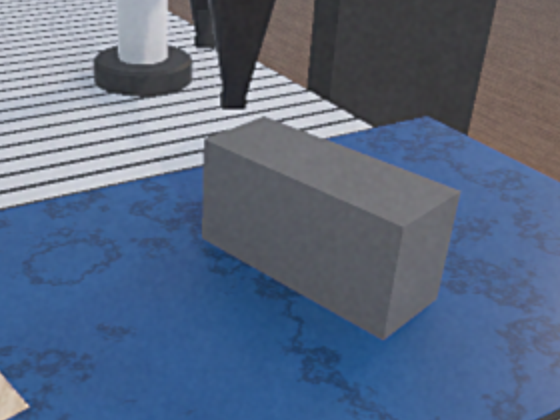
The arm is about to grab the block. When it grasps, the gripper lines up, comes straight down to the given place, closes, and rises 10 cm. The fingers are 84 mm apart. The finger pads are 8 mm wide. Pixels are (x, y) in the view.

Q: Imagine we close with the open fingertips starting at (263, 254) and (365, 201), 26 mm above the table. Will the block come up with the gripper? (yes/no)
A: yes
